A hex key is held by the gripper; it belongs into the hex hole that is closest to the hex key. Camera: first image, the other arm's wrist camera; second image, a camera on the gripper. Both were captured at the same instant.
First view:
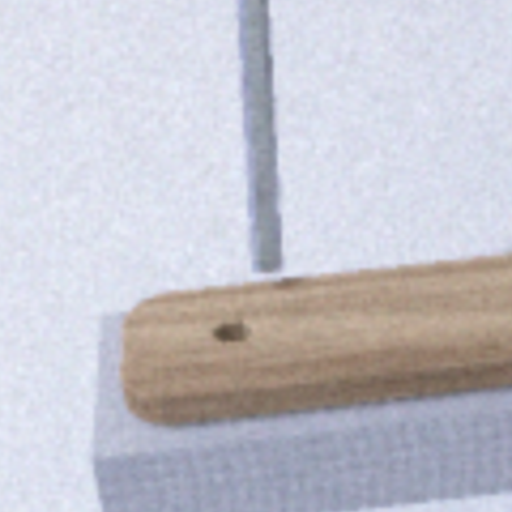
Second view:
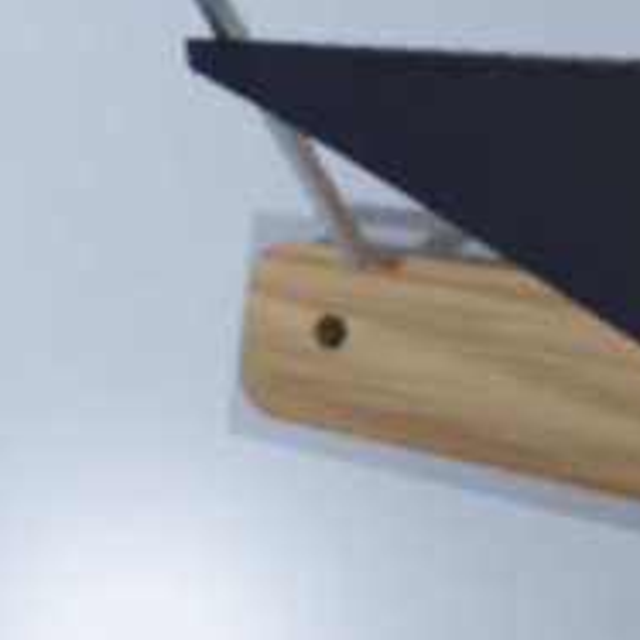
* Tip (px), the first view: x=267, y=272
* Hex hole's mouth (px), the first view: x=233, y=330
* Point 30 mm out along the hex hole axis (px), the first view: x=201, y=101
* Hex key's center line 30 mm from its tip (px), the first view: x=254, y=25
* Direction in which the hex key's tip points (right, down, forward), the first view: [0.05, 1.00, 0.03]
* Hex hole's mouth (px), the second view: x=330, y=332
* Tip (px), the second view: x=363, y=262
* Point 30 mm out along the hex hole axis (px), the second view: x=198, y=306
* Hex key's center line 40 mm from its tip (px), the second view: x=246, y=59
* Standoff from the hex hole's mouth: 2.0 mm
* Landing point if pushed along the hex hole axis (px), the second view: x=371, y=264
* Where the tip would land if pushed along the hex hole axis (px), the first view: x=269, y=285
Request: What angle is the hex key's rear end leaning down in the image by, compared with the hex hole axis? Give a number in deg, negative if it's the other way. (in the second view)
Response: -29
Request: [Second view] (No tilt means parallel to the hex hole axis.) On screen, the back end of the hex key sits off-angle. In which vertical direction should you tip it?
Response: Down
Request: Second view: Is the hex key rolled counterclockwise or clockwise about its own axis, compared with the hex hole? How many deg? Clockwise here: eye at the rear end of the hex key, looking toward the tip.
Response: Unclear from this view: somewhere between 9° clockwise and 21° counterclockwise. I'd look again from closer, or from another side.
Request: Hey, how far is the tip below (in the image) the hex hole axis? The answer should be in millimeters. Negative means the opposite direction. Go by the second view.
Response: -9.5
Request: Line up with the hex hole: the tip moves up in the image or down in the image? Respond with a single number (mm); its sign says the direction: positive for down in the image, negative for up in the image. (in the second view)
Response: 9.5
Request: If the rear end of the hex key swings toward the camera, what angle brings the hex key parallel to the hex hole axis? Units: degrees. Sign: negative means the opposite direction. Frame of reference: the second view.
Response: -2
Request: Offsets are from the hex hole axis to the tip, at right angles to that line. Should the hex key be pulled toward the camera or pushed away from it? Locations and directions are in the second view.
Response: pushed
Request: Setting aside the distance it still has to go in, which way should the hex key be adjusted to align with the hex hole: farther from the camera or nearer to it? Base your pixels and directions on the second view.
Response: Farther
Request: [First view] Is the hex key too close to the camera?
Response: No.
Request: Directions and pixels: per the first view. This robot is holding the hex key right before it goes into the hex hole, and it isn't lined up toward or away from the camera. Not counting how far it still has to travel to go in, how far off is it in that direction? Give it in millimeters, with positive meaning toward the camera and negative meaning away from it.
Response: -9.1 mm
